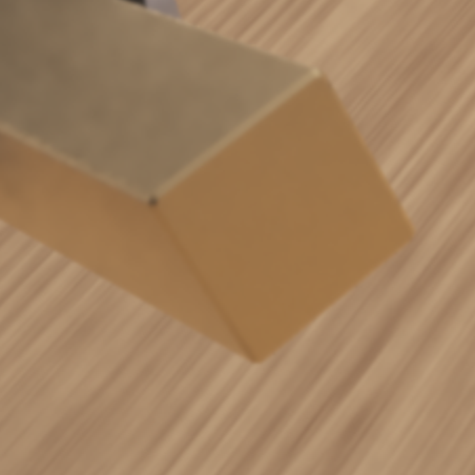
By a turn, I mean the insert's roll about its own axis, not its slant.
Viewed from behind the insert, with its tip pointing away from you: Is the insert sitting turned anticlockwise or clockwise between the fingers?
Clockwise

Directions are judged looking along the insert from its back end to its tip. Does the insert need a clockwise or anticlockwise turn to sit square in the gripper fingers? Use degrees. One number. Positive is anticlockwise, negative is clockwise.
14

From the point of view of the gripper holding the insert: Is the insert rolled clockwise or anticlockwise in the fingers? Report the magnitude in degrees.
Clockwise, 14°
